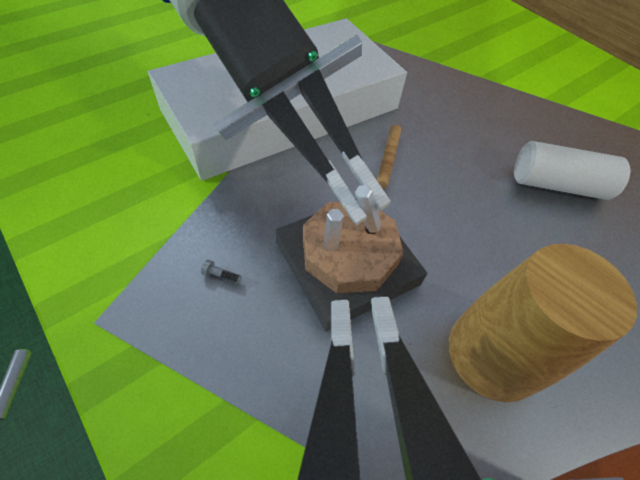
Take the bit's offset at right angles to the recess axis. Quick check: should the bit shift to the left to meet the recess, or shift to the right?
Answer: It should shift to the left.

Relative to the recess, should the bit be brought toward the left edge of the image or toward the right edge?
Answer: It should be brought toward the left edge.

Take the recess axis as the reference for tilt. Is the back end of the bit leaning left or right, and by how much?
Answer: Left, 15°

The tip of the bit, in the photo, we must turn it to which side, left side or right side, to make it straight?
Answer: left

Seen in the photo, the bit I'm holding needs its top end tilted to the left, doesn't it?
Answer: No

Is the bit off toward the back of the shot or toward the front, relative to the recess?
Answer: Toward the front

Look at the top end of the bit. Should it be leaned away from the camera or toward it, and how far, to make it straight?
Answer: Away from the camera, 14 degrees

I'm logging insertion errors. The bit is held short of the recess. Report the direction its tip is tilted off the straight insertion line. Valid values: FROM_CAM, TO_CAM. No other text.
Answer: FROM_CAM

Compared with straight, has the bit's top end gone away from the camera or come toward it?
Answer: Toward
